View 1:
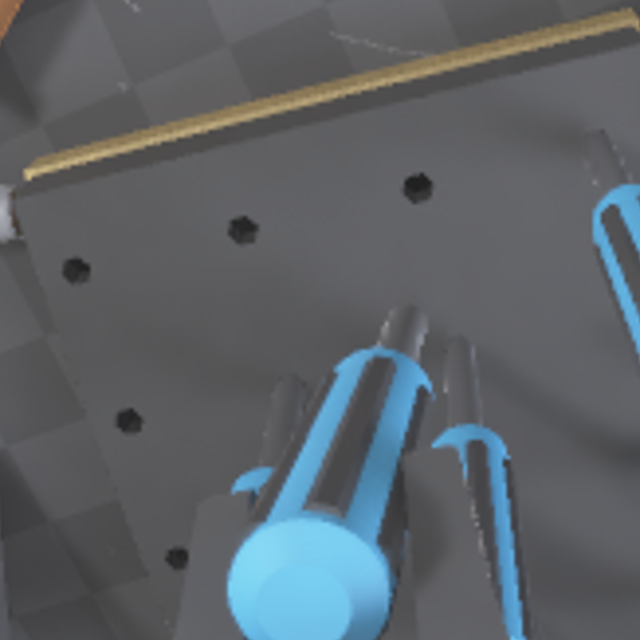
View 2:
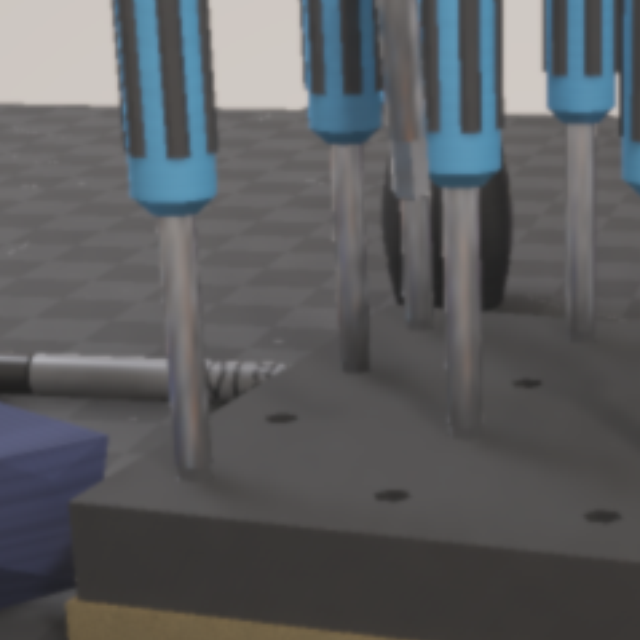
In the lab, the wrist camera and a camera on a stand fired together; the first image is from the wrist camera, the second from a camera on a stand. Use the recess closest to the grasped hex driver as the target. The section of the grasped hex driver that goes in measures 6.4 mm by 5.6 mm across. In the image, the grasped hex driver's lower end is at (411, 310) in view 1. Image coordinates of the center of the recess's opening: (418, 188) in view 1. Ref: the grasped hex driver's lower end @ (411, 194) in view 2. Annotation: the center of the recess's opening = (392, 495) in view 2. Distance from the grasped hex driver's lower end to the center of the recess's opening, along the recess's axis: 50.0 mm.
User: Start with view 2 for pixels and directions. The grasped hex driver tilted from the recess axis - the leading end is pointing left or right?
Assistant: Right
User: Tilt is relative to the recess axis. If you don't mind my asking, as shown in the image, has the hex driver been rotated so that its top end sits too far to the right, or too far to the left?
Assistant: Its top end sits 2° too far to the left.
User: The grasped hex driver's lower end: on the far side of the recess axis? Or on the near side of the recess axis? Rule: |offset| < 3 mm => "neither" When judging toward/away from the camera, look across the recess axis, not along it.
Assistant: Far side
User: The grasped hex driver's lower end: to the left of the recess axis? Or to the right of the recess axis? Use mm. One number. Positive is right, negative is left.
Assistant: +4.8
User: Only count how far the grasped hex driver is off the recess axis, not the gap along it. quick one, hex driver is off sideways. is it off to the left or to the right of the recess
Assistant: to the right
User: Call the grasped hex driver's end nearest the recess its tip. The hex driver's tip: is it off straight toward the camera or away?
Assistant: Away, by 11°.
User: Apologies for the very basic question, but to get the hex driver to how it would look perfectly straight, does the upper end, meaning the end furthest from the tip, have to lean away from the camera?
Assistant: Yes
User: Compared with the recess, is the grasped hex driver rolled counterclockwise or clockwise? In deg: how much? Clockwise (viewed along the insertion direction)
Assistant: Hard to tell from this view: somewhere between 13 deg clockwise and 17 deg counterclockwise. A closer look or another angle would help.
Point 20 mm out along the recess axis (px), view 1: (418, 220)
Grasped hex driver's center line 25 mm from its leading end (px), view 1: (399, 344)
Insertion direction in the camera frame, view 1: [0.08, -0.32, 0.94]
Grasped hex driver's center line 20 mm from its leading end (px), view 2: (402, 73)
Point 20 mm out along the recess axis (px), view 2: (388, 381)
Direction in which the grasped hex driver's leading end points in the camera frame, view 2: [0.04, 0.83, 0.56]
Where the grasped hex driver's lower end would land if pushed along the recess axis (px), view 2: (420, 487)
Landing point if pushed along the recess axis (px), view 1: (410, 217)
